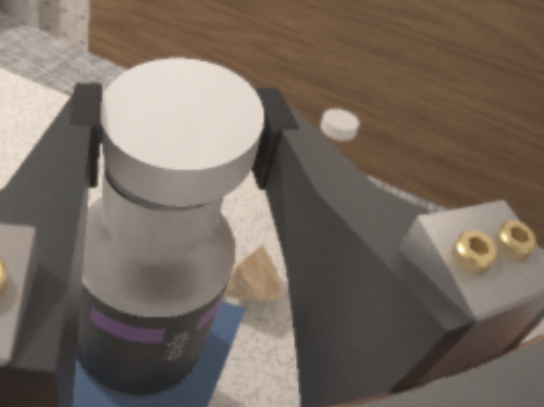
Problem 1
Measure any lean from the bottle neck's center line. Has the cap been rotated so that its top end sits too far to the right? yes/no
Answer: no
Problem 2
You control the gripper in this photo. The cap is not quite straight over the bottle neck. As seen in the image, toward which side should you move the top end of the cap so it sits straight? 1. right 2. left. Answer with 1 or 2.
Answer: 1
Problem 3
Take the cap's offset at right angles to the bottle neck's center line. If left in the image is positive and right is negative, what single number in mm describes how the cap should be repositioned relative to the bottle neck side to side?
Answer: +2.1 mm
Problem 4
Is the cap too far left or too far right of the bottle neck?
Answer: right
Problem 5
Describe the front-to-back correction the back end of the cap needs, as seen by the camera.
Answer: Leaning away from the camera
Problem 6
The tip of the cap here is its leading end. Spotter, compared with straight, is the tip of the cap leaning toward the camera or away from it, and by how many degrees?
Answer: Away from the camera, 10°
